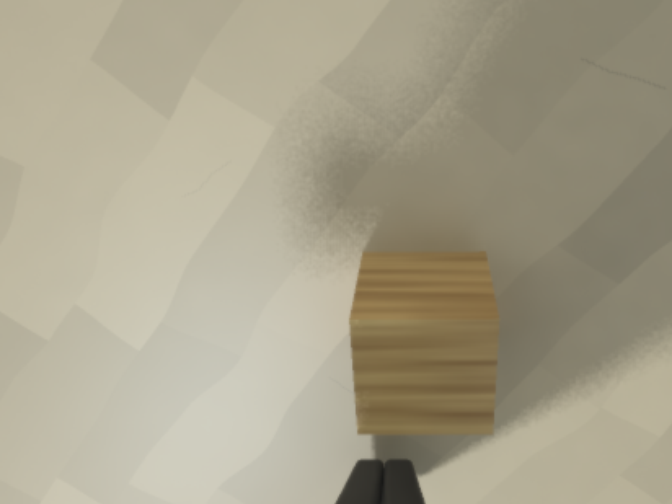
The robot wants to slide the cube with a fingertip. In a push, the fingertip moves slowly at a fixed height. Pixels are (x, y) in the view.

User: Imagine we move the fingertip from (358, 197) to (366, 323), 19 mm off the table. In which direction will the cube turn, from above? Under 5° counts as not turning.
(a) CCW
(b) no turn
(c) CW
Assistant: a

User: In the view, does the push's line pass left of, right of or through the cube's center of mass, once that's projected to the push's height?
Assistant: Left of it
